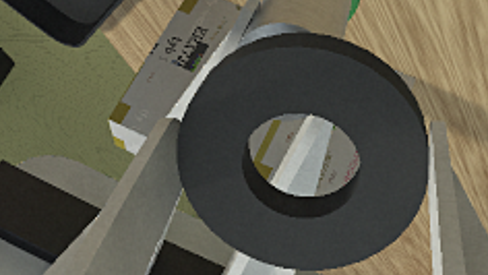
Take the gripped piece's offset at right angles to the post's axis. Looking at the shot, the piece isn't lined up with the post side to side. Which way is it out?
Right
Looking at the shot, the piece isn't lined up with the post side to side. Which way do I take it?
Left
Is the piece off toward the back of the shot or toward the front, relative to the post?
Toward the back
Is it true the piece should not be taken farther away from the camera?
Yes
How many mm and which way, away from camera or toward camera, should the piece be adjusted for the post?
7.3 mm toward the camera.
